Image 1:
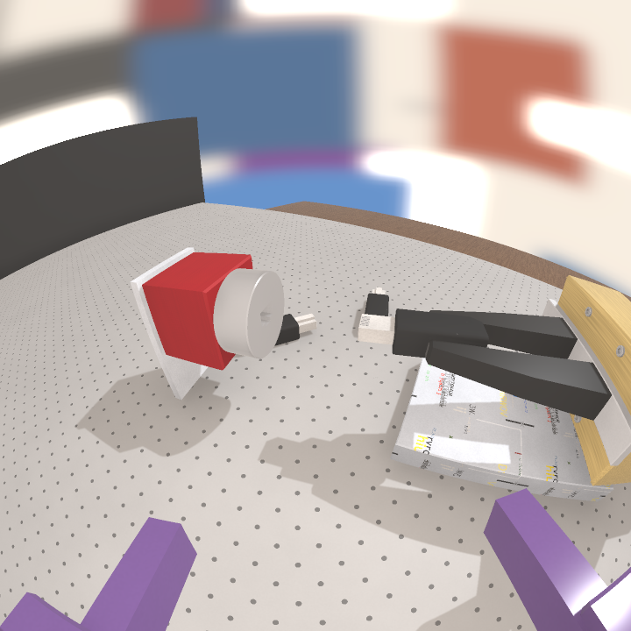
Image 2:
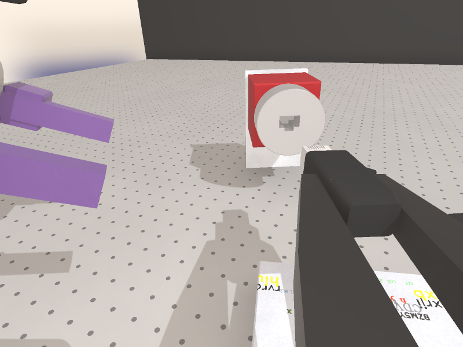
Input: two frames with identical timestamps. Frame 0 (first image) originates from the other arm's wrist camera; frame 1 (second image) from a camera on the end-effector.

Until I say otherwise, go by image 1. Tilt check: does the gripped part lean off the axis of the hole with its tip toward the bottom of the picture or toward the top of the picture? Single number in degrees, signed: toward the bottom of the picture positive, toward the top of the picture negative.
2.0

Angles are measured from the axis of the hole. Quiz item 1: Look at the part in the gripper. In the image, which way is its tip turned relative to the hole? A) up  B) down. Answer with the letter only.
B

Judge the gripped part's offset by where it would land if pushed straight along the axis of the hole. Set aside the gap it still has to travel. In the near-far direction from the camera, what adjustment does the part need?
Move it nearer the camera.

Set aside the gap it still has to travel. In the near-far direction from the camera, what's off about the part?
It's too far from the camera.

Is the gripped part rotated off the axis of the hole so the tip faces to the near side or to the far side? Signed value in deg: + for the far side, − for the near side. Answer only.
-0.7
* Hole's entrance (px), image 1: (266, 313)
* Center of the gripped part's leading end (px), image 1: (359, 326)
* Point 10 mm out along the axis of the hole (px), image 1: (287, 316)
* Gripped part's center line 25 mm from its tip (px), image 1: (417, 333)
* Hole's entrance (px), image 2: (289, 121)
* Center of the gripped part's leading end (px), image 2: (313, 152)
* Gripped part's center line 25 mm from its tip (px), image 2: (334, 176)
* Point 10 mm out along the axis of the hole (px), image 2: (293, 127)
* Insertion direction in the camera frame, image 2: [-0.03, -0.46, 0.89]
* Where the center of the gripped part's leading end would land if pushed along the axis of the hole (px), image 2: (293, 124)
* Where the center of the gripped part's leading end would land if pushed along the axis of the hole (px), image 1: (269, 313)
